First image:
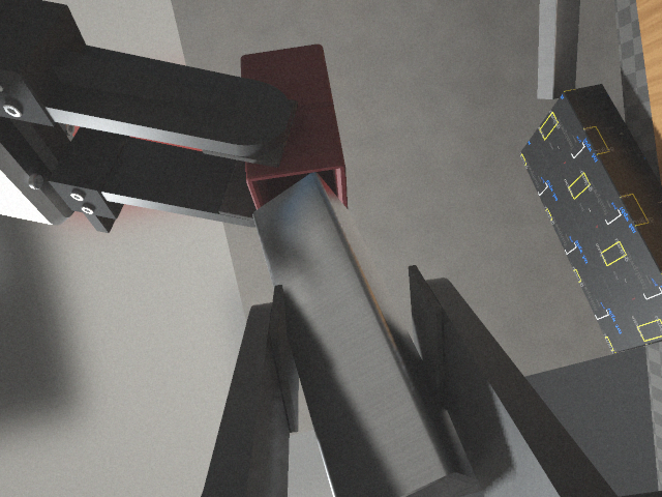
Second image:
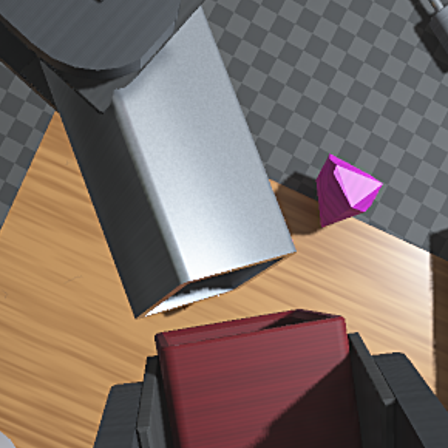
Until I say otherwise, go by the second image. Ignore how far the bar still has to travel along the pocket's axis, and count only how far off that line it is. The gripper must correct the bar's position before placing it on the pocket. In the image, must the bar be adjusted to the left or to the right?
To the right
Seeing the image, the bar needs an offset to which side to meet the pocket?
The right
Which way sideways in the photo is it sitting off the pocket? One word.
left
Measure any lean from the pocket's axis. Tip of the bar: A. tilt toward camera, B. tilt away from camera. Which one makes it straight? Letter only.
B
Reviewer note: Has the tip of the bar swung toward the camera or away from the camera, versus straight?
The tip has swung 9.6° toward the camera.
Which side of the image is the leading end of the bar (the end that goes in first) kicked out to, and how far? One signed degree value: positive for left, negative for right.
-11.7°
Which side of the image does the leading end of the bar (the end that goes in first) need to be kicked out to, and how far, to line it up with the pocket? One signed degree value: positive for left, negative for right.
11.7°
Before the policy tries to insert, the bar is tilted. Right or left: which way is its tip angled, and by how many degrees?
Right, 11.7 degrees
